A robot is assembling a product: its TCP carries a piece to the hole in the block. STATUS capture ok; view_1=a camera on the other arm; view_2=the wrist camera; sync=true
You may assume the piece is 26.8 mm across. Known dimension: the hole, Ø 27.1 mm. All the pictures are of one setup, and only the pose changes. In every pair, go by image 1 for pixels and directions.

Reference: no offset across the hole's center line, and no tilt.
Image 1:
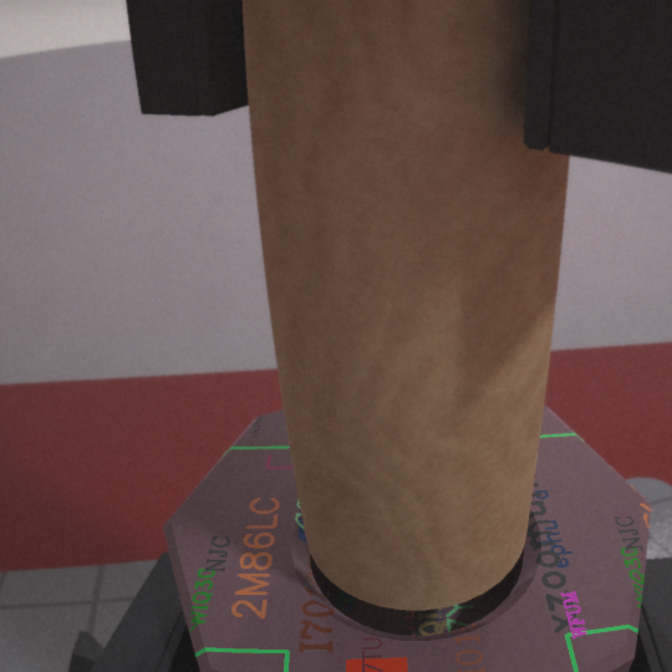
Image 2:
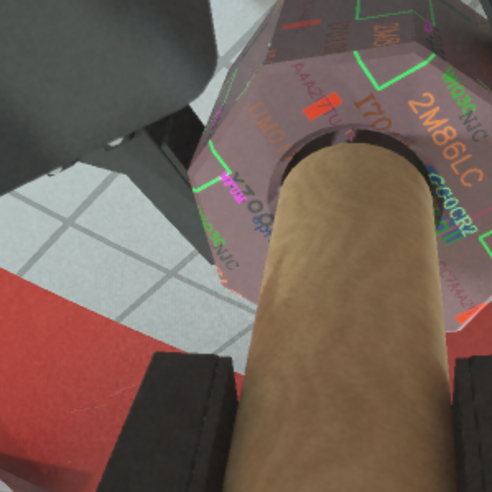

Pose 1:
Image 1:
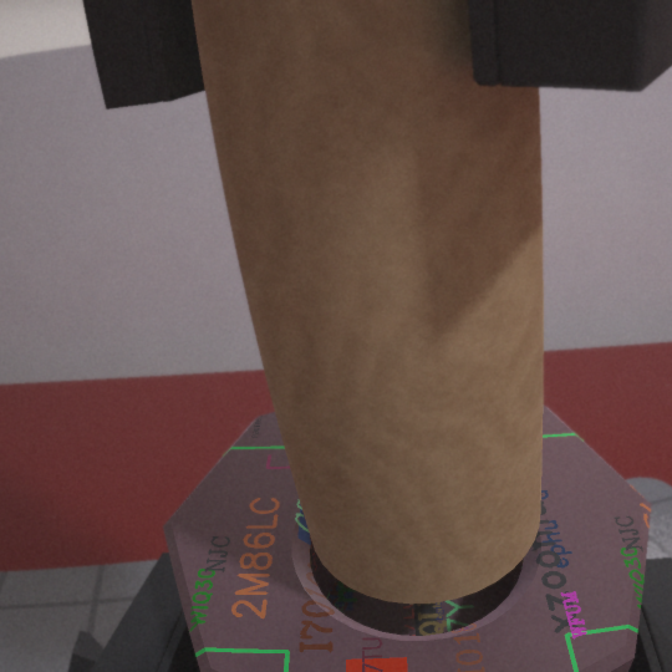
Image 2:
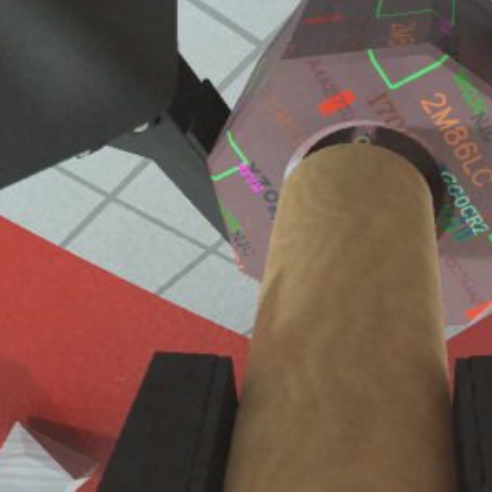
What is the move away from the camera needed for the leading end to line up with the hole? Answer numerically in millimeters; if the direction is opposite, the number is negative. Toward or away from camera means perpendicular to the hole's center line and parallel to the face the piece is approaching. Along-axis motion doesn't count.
+1.7
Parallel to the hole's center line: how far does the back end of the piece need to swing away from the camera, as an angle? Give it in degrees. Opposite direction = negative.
-0.9
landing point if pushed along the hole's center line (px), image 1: (425, 546)
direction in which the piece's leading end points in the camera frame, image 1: [0.07, 0.86, 0.50]

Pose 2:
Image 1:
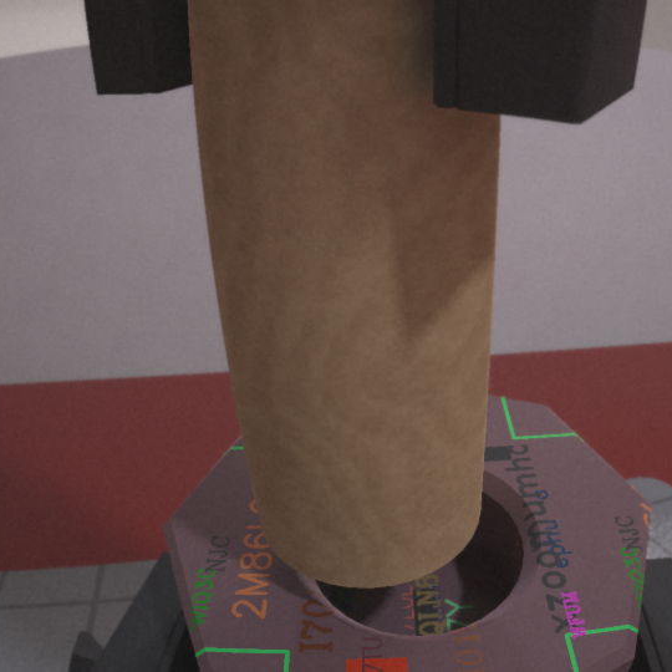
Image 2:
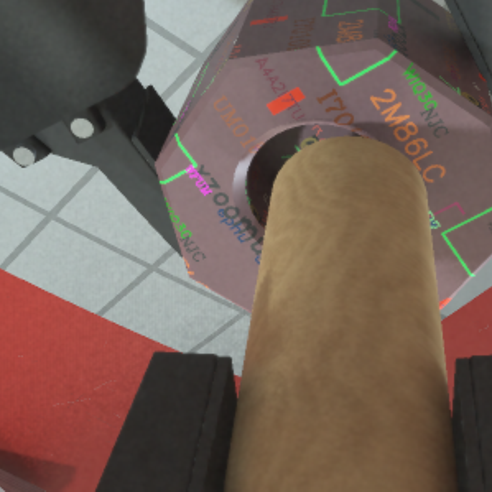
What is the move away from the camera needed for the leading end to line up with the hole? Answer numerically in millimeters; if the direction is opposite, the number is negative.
-1.5
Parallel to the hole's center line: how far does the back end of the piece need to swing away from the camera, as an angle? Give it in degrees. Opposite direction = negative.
-2.0
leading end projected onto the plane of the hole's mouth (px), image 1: (371, 530)
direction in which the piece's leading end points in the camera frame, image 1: [-0.01, 0.88, 0.48]

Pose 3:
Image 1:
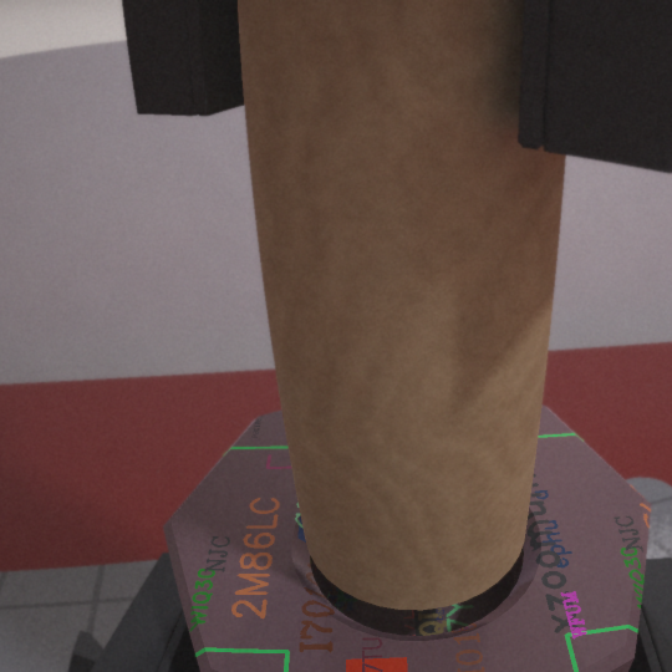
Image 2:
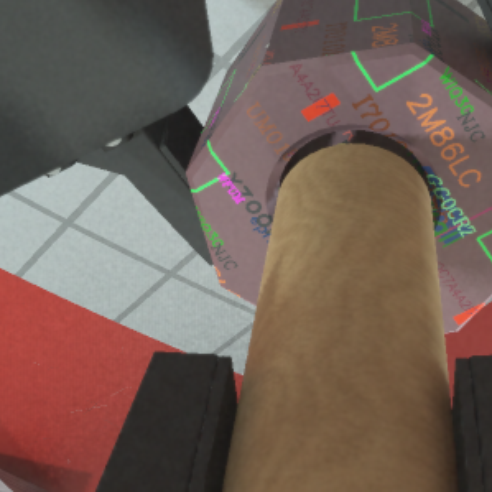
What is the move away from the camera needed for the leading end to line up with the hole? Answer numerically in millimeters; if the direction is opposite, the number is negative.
0.0
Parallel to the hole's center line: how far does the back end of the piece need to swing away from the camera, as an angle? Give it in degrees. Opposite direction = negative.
0.0
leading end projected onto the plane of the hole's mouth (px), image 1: (415, 536)
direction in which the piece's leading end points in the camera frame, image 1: [-0.01, 0.86, 0.51]

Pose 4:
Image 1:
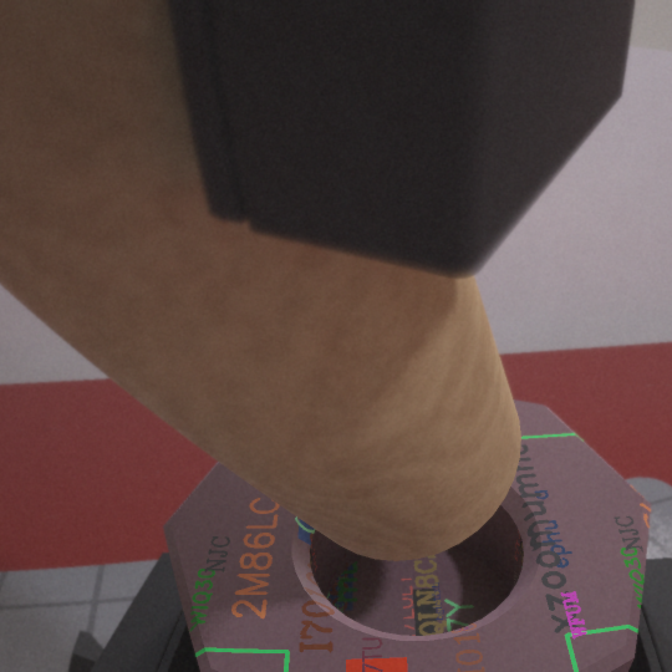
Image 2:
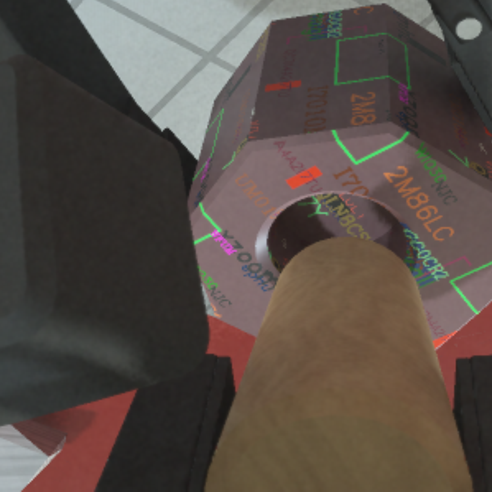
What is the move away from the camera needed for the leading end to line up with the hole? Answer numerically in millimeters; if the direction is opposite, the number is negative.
-2.9
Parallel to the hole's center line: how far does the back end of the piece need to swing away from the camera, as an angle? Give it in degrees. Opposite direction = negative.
+26.5
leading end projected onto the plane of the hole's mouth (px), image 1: (409, 520)
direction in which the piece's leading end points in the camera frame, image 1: [0.23, 0.52, 0.82]
